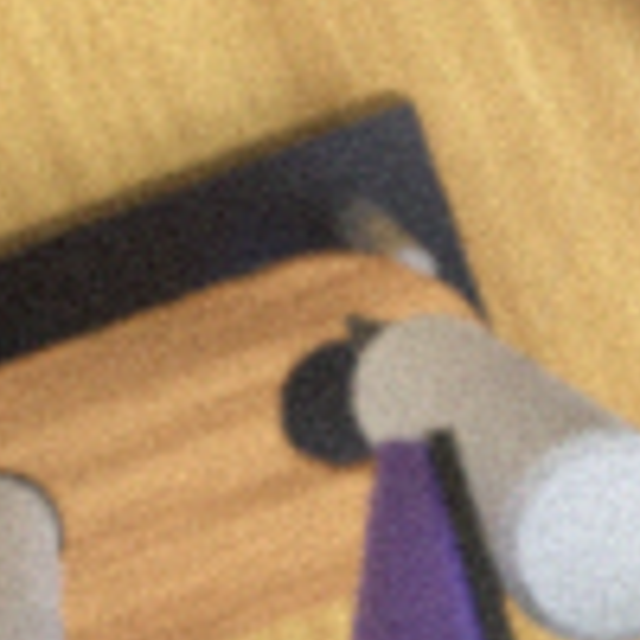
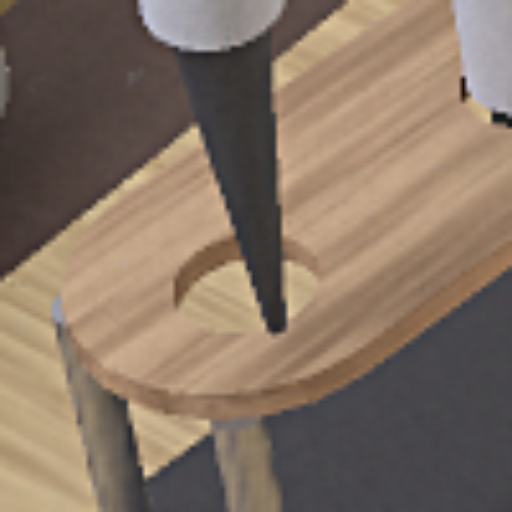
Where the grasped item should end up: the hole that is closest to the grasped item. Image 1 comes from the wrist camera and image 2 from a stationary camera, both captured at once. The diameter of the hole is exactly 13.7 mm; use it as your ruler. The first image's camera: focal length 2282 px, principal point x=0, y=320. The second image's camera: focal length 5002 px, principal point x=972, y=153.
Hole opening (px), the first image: x=347, y=406
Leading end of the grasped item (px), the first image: x=352, y=322
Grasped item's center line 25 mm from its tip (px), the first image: x=397, y=361
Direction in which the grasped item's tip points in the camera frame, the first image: [0.00, -0.13, 0.99]
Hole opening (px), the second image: x=246, y=282
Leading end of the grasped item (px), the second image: x=276, y=327
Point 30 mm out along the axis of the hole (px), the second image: x=195, y=34
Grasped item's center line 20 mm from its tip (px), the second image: x=246, y=172
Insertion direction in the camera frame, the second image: [0.06, 0.75, 0.66]
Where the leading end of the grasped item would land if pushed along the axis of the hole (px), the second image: x=279, y=338
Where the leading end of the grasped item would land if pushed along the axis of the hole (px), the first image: x=350, y=320
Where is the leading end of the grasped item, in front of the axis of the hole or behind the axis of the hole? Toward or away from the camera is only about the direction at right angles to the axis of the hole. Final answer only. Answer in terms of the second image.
In front
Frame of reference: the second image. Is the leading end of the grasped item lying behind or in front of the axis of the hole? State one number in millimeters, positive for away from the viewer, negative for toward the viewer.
-8.4
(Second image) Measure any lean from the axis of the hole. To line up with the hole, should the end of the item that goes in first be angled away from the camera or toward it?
toward
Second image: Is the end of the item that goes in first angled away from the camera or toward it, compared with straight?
away
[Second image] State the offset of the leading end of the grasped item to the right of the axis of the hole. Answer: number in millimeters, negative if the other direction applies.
1.9
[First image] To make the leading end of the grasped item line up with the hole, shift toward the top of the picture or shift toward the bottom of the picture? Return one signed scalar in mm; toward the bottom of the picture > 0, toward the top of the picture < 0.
8.6
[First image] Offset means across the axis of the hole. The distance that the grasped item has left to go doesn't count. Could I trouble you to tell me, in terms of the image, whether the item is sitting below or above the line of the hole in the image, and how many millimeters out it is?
Above, 8.6 mm
